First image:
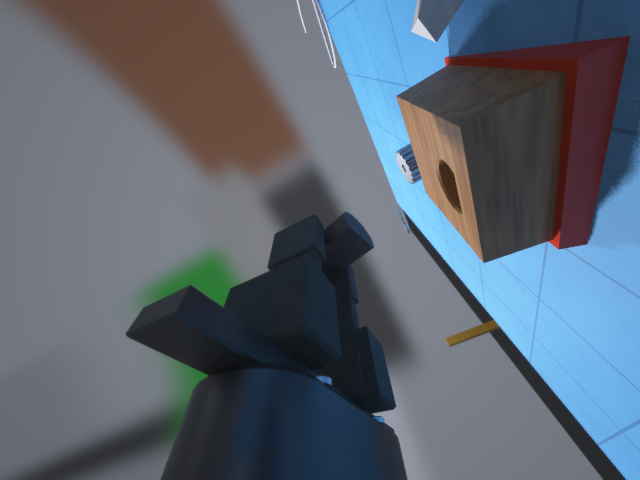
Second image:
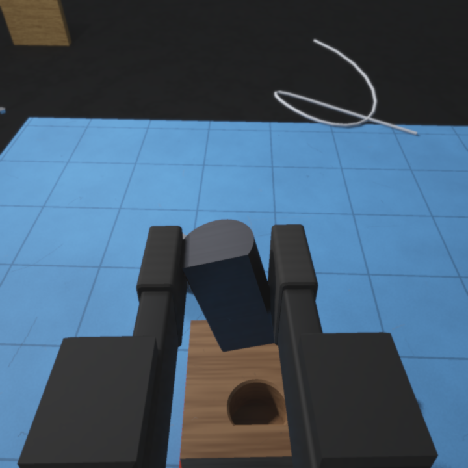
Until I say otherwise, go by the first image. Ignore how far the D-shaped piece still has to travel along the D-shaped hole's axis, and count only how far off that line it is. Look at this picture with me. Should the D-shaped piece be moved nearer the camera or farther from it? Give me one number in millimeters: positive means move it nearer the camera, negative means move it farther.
+5.3 mm

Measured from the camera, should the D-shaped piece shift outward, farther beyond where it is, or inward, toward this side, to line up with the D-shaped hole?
Inward

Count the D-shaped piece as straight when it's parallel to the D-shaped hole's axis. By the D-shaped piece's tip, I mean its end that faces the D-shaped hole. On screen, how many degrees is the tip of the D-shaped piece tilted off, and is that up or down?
13.3°, up

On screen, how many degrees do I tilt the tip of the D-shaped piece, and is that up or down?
13.3°, down

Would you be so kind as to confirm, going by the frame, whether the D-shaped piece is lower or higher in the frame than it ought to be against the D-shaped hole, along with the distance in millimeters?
Lower, 1.0 mm

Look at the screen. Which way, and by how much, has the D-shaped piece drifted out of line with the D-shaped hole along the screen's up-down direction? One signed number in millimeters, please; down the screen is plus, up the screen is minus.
+1.0 mm

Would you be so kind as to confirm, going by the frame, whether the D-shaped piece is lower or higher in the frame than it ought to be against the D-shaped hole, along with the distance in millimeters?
Lower, 1.0 mm

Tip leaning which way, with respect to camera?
Toward the camera.

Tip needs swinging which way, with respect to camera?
Away from the camera.
